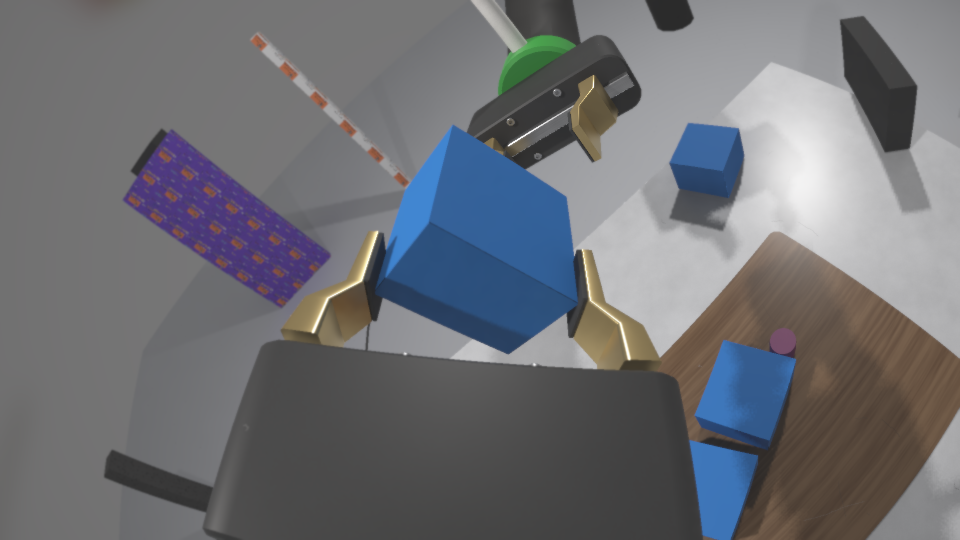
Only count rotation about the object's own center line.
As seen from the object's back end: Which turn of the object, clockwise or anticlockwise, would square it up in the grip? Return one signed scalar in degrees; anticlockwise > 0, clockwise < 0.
30.6
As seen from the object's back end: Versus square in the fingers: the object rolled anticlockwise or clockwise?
clockwise
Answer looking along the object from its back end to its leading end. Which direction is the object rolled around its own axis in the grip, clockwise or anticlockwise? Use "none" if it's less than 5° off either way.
clockwise
